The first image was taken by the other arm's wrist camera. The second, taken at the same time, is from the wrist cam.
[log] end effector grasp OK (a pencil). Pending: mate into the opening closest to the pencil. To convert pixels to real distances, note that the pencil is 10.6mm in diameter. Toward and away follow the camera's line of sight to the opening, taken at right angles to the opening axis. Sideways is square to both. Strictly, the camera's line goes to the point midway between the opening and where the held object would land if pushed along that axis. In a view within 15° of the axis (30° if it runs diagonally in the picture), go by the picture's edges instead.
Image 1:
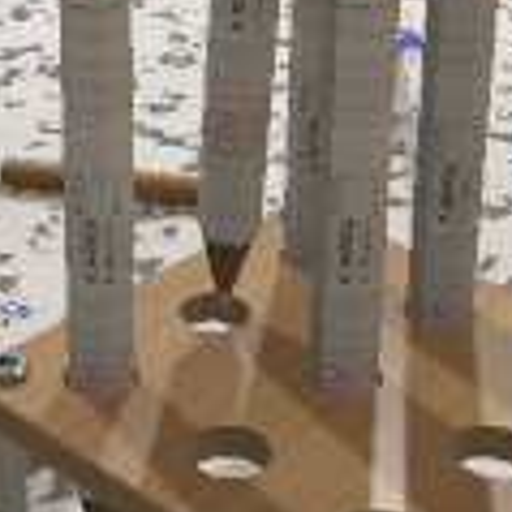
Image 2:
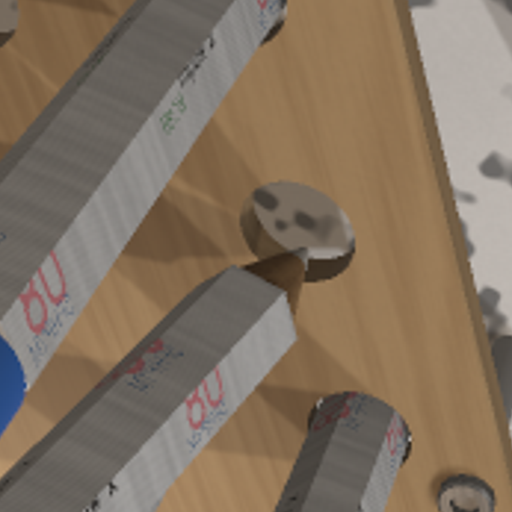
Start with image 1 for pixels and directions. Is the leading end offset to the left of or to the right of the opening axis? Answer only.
Right
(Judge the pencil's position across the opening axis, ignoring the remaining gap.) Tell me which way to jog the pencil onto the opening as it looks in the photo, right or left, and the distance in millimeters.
Left, 1 millimeter
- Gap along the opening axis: 0 mm
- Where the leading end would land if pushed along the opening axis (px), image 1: (222, 306)
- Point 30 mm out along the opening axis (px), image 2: (224, 375)
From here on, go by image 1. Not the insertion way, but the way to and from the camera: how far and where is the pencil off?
2 mm too far from the camera
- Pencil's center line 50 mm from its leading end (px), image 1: (241, 39)
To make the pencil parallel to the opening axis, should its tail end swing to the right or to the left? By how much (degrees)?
Left, 3 degrees
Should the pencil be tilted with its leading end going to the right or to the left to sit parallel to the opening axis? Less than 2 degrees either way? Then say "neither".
Right
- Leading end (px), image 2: (304, 251)
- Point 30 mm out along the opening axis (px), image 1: (217, 145)
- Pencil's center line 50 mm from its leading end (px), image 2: (90, 480)
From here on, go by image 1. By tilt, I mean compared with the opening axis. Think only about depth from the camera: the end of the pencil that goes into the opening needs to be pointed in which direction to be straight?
Toward the camera
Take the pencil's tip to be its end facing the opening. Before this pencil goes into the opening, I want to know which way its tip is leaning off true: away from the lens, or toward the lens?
Away from the lens
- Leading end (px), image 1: (222, 305)
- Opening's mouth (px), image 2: (298, 232)
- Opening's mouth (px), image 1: (214, 311)
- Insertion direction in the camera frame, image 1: [0.02, 0.95, 0.32]
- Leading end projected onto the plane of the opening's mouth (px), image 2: (304, 250)
